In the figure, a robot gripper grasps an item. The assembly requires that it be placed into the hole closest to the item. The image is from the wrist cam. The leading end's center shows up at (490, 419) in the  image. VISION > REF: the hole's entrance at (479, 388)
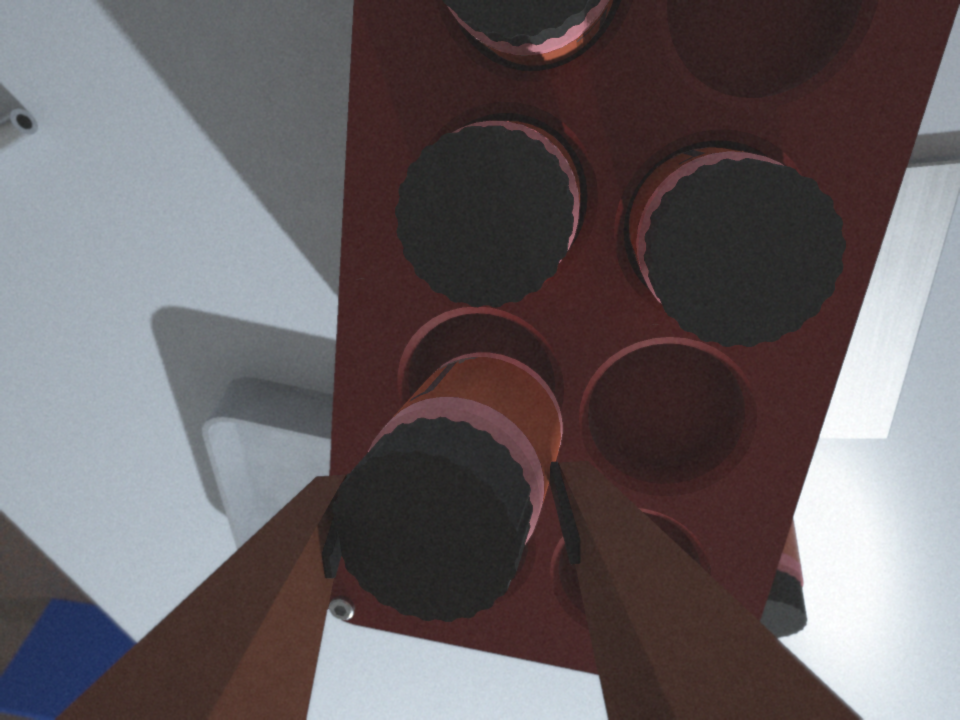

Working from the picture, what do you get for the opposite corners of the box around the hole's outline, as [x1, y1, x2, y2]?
[406, 315, 554, 455]
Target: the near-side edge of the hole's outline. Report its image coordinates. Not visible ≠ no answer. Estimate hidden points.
(503, 320)
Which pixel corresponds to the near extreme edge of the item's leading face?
(510, 363)
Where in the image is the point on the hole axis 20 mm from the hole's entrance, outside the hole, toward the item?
(464, 425)
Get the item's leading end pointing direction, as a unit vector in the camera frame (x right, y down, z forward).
[0.24, -0.31, 0.92]
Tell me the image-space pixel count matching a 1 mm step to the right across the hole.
4.5
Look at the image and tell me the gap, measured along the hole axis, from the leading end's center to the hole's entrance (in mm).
11.7 mm
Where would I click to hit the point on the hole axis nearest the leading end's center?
(471, 408)
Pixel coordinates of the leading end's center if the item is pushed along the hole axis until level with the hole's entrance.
(497, 398)
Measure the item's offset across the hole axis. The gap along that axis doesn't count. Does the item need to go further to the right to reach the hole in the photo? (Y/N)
N
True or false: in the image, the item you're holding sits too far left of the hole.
False
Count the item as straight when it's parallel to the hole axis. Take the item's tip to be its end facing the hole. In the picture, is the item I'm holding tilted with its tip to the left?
No
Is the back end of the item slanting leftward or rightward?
It slants leftward.
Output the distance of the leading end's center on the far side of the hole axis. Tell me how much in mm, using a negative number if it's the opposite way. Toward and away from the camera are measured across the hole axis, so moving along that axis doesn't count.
0.8
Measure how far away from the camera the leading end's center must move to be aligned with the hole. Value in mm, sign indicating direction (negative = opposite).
-0.8
